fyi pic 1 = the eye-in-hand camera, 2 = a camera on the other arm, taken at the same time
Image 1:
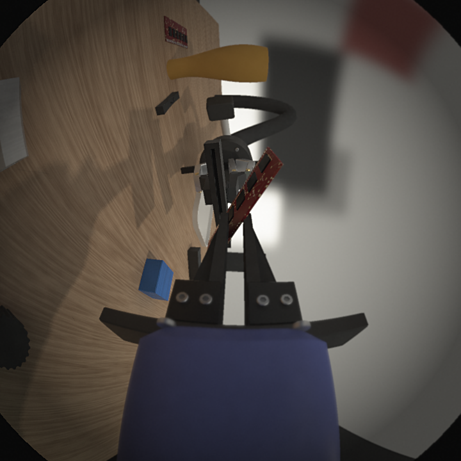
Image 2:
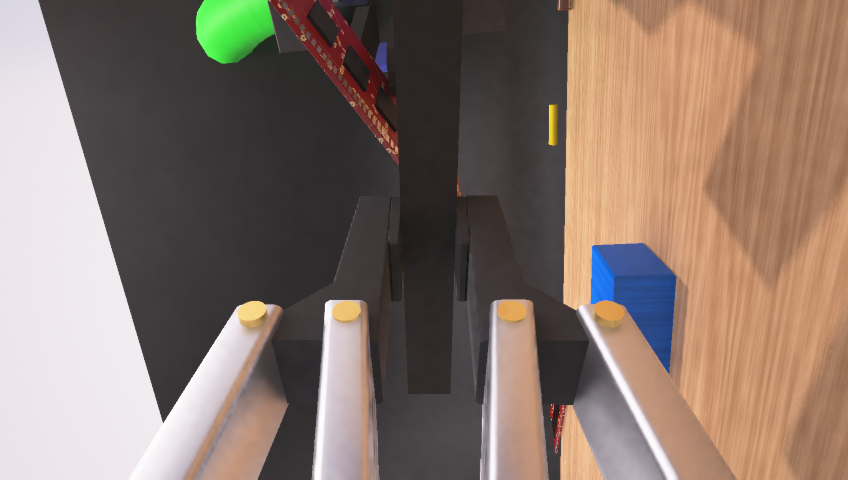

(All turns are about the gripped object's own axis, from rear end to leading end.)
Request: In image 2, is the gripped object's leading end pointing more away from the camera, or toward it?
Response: Toward
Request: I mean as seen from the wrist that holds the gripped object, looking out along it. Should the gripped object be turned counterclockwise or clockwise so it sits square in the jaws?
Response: Counterclockwise
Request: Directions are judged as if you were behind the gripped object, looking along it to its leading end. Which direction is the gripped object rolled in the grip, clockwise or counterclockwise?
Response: Clockwise
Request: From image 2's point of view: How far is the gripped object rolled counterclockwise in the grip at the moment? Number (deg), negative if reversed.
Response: 28
